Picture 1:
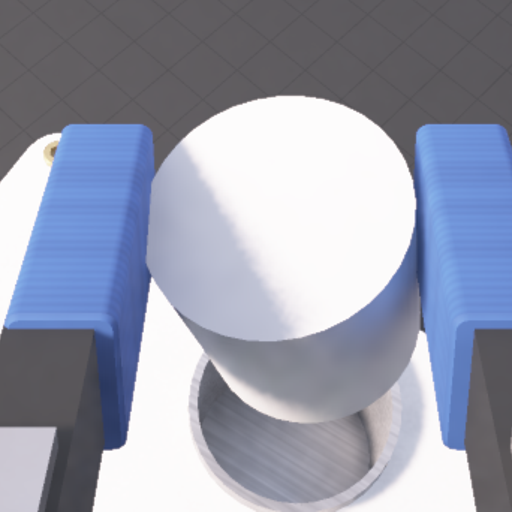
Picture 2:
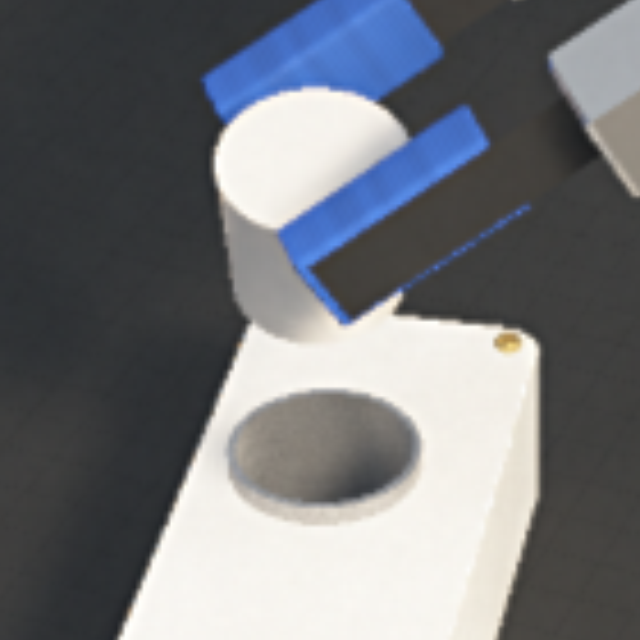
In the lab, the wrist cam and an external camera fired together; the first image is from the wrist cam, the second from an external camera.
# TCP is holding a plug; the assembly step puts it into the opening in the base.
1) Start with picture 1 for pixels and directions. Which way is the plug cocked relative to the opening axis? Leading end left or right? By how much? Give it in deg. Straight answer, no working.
Right, 13.8 degrees
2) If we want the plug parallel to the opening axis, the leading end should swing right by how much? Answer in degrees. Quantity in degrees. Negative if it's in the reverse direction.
-13.8
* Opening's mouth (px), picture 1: [295, 402]
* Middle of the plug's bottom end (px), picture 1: [313, 319]
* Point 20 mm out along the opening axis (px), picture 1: [305, 359]
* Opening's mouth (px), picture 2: [324, 447]
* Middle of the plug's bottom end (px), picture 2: [318, 280]
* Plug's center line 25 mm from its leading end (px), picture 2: [315, 179]
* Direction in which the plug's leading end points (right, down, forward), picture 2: [-0.04, 0.66, 0.75]
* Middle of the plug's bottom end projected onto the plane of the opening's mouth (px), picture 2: [325, 448]
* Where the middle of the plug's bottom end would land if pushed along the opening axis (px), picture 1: [294, 402]
